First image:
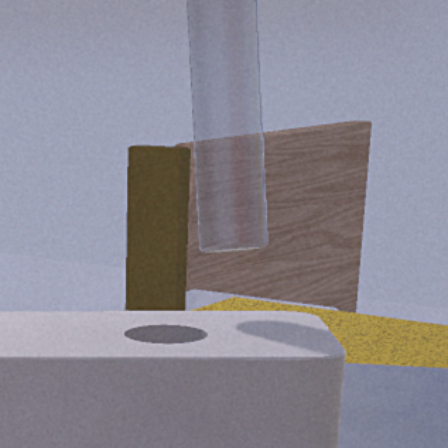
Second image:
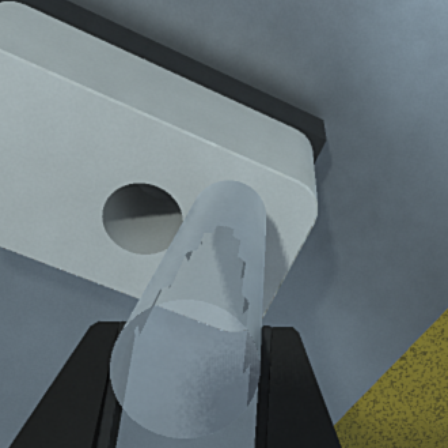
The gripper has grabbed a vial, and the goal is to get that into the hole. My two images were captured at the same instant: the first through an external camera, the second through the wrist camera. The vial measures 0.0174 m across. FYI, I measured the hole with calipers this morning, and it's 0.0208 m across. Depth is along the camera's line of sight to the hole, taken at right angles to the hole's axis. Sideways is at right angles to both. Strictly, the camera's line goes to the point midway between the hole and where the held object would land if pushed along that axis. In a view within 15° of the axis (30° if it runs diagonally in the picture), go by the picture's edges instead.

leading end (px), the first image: (233, 249)
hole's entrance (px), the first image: (165, 333)
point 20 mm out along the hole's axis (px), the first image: (168, 253)
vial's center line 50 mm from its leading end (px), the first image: (223, 49)
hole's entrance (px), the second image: (142, 219)
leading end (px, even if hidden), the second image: (229, 216)
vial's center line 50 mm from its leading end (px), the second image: (209, 287)
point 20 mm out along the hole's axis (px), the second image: (125, 257)
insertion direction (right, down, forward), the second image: [-0.06, -0.38, 0.92]
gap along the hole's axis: 17.7 mm
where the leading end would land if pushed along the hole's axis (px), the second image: (234, 186)
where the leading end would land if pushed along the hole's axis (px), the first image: (230, 317)

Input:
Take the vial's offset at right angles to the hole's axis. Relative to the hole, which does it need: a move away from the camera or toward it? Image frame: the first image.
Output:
toward

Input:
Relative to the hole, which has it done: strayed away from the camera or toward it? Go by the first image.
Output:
away

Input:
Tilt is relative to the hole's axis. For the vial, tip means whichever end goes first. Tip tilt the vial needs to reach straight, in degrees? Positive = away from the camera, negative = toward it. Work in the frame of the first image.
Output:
+11°

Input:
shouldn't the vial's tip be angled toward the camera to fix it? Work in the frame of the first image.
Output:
no

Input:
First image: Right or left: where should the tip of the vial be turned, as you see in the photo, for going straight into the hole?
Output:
left

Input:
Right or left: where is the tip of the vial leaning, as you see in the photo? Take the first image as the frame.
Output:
right

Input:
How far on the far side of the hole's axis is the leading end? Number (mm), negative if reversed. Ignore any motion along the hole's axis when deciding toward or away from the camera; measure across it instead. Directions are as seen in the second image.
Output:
-16.9

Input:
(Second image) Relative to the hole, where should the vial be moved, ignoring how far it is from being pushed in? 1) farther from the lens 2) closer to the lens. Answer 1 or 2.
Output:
1
